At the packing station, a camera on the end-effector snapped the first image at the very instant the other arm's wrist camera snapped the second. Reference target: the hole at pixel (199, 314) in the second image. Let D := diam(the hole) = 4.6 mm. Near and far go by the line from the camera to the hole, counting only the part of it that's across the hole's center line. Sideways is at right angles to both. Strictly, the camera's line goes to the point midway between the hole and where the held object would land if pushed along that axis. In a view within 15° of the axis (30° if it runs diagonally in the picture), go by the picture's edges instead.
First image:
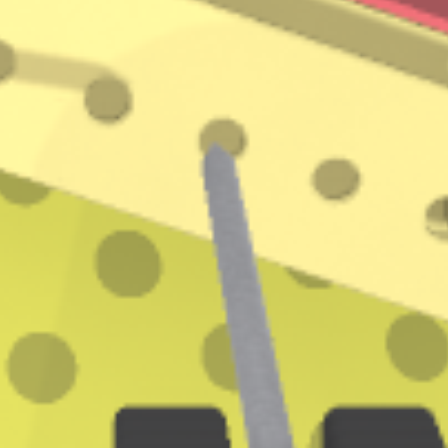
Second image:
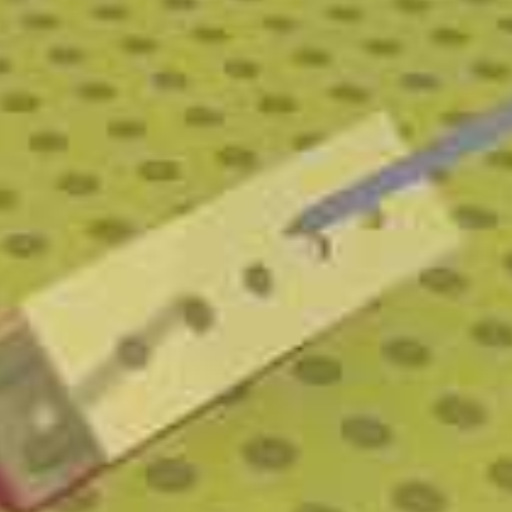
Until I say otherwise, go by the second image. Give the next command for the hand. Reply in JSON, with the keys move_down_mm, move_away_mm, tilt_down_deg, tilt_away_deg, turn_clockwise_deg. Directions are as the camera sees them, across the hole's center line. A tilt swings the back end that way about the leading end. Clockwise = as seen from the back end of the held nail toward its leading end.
{"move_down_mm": 2.8, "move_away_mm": -9.6, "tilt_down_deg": -4, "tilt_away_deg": -1, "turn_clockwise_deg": 0}
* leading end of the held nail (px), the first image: (214, 144)
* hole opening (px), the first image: (107, 102)
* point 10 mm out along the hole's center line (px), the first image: (110, 136)
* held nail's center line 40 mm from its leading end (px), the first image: (254, 358)
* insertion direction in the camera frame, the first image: [0.00, -0.26, 0.97]
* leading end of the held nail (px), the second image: (282, 235)
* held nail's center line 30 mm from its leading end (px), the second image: (441, 151)
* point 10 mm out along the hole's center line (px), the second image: (240, 288)
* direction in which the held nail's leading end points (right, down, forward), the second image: [-0.49, 0.26, 0.83]
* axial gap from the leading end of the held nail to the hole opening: 11.8 mm
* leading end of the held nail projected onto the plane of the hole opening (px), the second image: (233, 268)
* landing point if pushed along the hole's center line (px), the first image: (204, 104)
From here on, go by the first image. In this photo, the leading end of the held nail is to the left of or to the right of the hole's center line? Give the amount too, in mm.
right, 9.8 mm
